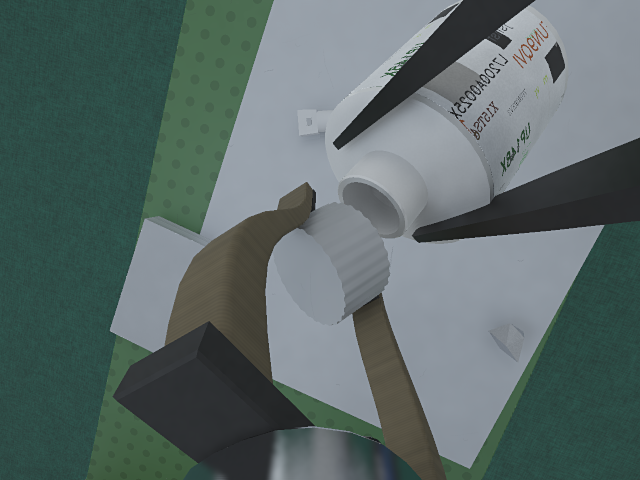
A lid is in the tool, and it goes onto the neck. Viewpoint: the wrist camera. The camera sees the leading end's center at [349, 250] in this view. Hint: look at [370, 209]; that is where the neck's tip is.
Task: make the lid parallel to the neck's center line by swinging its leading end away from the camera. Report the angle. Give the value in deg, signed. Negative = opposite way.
-11
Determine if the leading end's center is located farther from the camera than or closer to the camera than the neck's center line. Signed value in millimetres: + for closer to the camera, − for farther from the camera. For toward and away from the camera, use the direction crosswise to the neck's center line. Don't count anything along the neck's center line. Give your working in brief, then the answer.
Leading end at [349, 250], neck at [370, 209]
Gap along the axis ≈ 18.5 mm
Pushed straight on, it lands at [376, 218]
Its miss has a component of 2.5 px farther from the camera
Scale that way ≈ 1.4 px/mm
Offset = 2.5 / 1.4 = 1.8 mm
Answer: -1.8
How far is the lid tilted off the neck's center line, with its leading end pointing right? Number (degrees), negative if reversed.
16
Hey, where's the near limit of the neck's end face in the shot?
[385, 190]
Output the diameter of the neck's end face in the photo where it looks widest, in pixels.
79
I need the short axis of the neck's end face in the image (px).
44
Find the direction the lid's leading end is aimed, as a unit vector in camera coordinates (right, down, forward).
[0.74, -0.40, 0.54]
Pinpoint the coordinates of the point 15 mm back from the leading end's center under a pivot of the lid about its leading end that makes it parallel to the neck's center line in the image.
[325, 279]
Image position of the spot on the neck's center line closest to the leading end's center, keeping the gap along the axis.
[342, 241]
